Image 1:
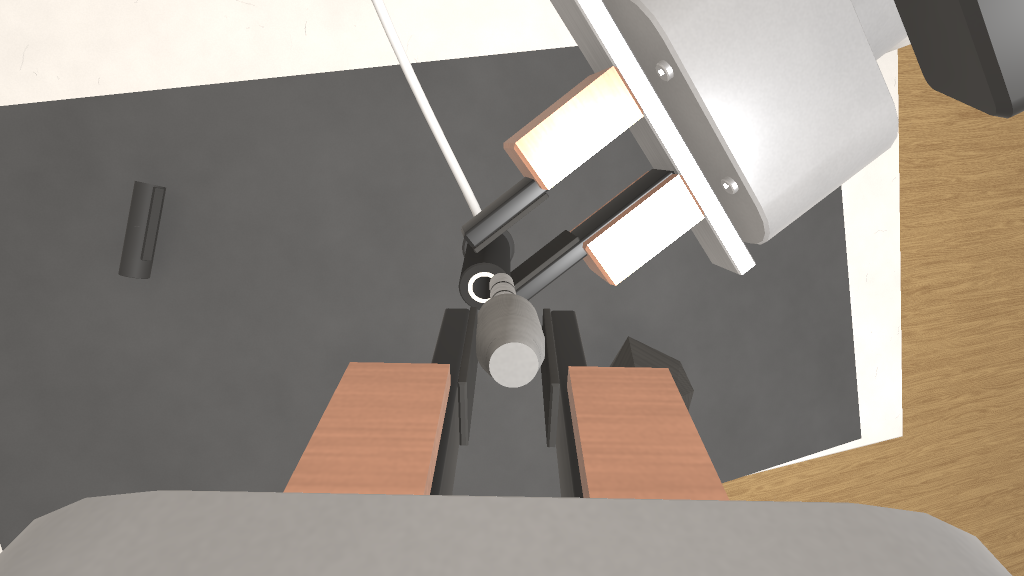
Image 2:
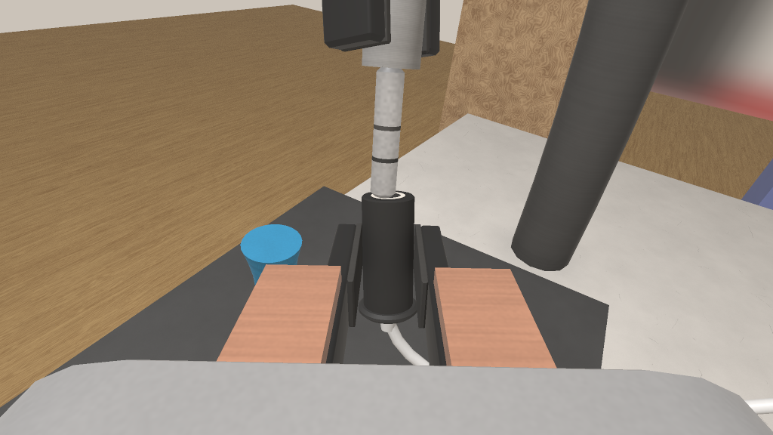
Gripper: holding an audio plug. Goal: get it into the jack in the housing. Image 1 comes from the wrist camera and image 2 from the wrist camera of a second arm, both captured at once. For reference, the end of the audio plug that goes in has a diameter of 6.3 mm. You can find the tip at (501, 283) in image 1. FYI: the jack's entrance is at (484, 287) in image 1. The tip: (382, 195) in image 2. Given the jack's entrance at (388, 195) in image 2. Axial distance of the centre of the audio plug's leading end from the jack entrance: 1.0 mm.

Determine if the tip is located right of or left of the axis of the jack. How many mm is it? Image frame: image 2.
1 mm left

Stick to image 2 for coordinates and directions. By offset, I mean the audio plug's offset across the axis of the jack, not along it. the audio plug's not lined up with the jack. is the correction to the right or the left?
to the right

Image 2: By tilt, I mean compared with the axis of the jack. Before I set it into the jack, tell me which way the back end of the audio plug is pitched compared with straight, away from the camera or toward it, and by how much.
Toward the camera by 6°

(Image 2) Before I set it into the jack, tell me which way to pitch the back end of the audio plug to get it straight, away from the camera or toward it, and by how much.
Away from the camera by 6°
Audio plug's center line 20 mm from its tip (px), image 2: (388, 113)
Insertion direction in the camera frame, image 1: [-0.01, -0.40, 0.92]
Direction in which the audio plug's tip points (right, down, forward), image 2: [-0.06, 0.93, 0.37]
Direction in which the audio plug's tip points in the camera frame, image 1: [-0.06, -0.28, 0.96]
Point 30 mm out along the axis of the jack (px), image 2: (388, 74)

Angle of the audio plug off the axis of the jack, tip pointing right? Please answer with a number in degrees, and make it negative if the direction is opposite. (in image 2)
-4

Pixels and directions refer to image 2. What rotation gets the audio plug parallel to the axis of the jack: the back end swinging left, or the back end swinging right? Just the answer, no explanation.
Left
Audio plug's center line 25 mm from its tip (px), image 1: (506, 315)
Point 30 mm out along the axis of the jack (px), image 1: (479, 343)
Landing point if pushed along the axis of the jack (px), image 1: (501, 282)
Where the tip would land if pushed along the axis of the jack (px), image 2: (382, 199)

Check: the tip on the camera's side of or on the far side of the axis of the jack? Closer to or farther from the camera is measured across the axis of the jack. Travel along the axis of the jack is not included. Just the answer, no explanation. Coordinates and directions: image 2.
Camera's side

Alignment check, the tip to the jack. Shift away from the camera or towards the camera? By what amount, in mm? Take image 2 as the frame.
5 mm away

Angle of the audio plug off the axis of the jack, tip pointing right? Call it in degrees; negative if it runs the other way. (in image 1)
-2

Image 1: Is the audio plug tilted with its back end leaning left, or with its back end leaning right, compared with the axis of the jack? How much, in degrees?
2° right

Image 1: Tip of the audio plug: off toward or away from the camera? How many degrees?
Away, 7°

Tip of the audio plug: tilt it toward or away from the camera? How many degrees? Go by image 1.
Toward, 7°
